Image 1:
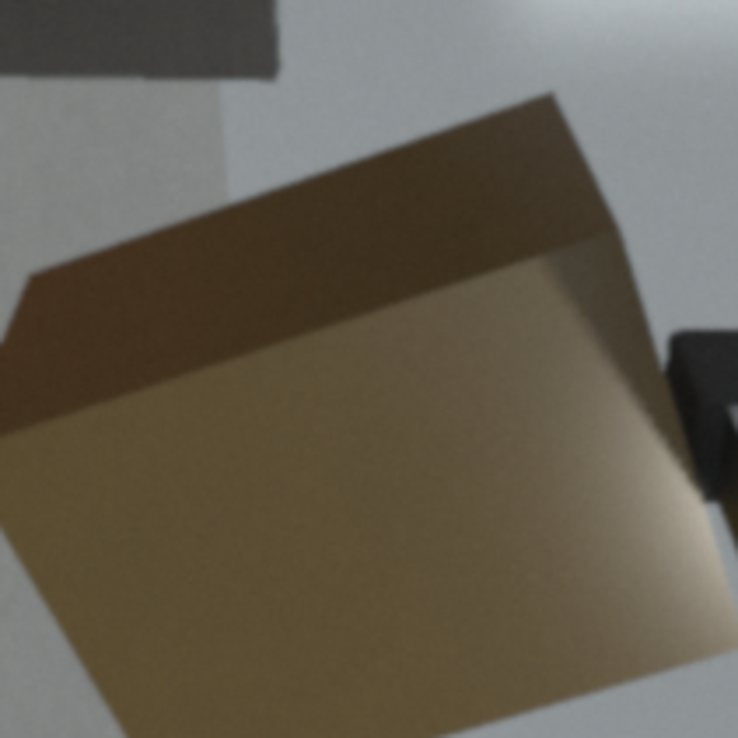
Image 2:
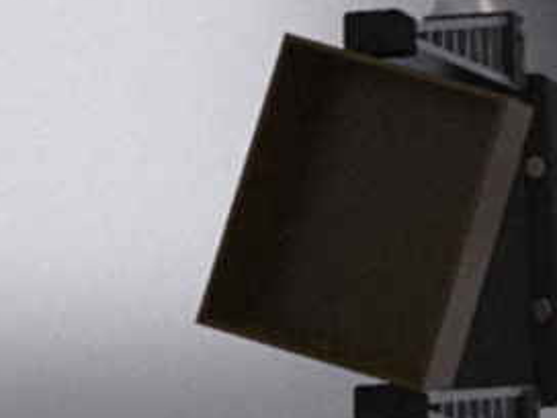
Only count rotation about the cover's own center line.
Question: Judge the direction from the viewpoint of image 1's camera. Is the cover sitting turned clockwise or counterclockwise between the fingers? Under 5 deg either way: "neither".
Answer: counterclockwise
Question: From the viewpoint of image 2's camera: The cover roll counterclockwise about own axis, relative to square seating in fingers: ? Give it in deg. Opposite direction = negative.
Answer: -19.2
